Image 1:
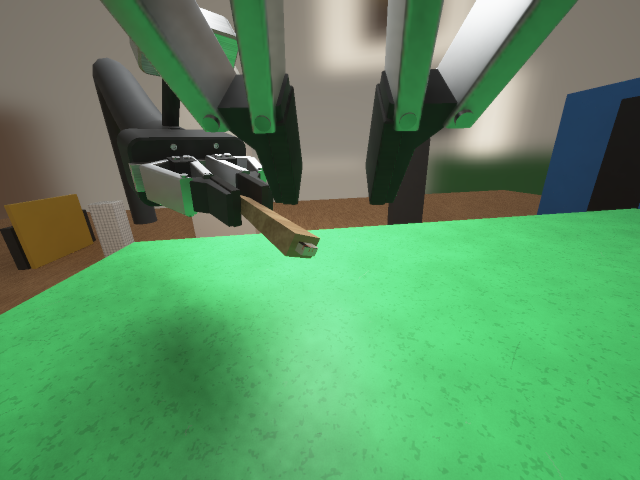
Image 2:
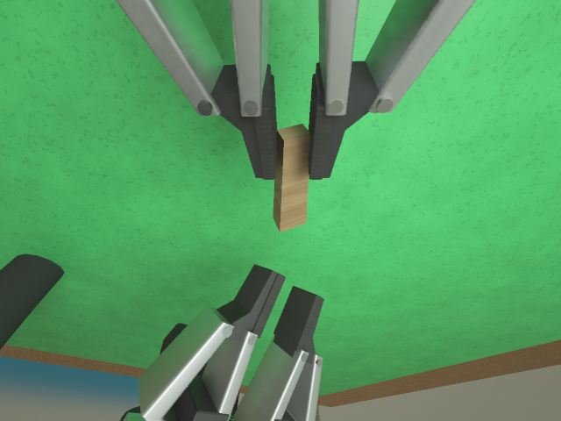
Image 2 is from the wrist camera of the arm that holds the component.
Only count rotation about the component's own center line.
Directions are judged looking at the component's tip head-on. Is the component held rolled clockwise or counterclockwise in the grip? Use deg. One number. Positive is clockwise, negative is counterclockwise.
+24
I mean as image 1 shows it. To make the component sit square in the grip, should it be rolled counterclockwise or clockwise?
Counterclockwise
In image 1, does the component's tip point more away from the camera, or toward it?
Toward
